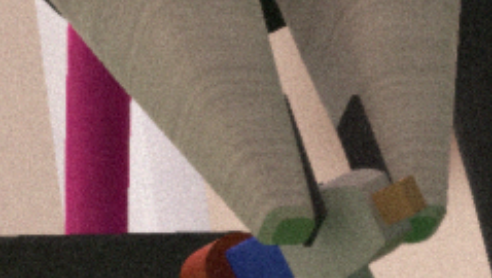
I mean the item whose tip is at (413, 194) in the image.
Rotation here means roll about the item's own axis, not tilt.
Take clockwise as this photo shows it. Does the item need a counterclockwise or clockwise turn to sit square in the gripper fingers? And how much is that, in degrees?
clockwise, 26.0°
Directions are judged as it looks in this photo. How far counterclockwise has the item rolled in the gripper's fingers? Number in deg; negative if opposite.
+26.0
